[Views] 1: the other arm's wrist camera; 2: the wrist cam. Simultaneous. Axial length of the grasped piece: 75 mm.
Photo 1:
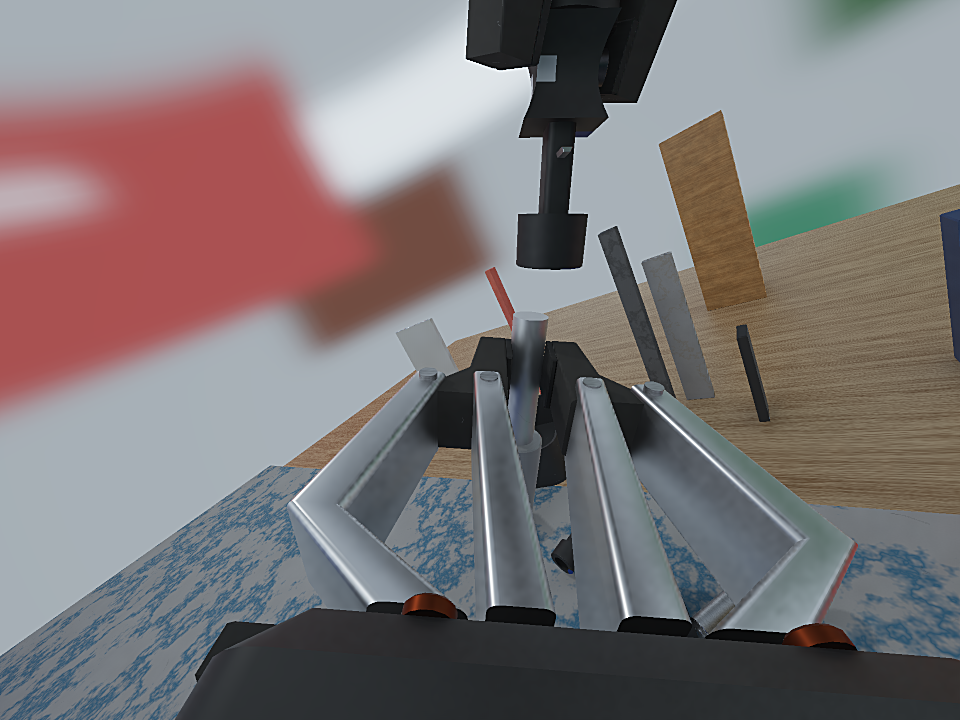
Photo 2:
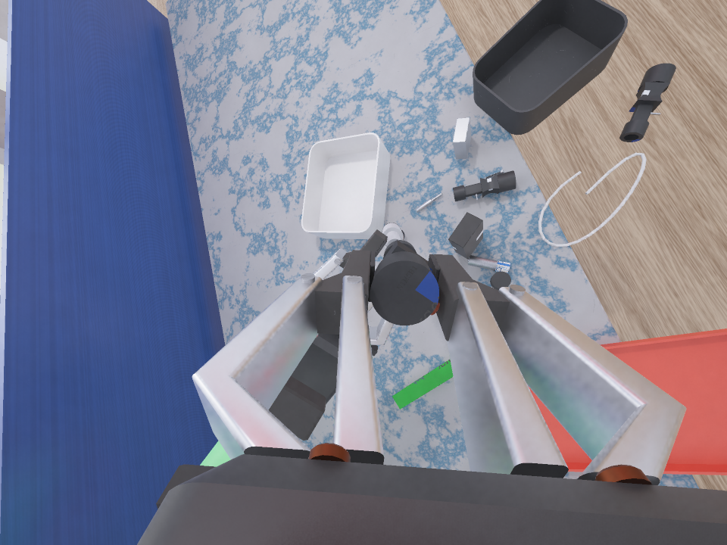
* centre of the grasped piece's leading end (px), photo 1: (548, 265)
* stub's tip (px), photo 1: (530, 315)
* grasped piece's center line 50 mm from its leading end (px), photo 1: (563, 62)
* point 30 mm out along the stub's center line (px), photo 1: (541, 216)
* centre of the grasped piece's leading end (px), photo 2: (399, 255)
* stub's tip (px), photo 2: (394, 247)
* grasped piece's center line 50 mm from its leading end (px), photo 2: (402, 275)
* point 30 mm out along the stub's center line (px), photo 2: (396, 256)
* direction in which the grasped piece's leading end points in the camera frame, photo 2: [0.12, -0.24, 0.96]
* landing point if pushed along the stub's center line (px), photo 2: (398, 251)
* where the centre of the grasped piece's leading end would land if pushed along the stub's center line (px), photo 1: (542, 317)
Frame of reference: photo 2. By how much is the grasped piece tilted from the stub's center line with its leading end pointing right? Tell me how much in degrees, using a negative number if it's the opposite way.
2.2
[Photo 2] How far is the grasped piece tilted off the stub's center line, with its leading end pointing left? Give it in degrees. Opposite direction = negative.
-2.2
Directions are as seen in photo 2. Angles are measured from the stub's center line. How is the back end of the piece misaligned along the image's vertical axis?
Tilted up
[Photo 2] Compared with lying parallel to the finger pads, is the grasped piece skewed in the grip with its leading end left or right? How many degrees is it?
right, 4.2°
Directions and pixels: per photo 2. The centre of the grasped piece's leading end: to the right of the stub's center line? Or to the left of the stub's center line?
right
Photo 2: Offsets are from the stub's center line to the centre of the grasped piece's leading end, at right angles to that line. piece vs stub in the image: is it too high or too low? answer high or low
low
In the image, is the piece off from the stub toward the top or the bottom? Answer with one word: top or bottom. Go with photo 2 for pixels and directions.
bottom
